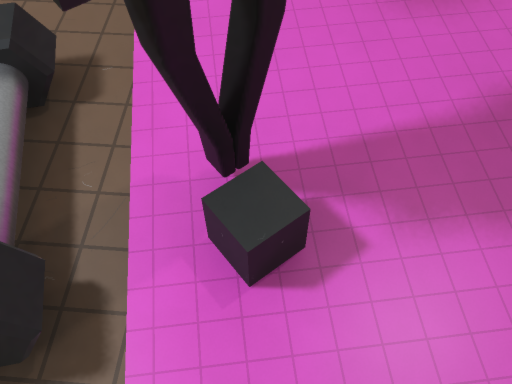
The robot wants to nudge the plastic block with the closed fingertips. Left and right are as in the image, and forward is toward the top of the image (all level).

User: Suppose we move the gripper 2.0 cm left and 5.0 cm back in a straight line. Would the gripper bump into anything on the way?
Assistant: Yes.
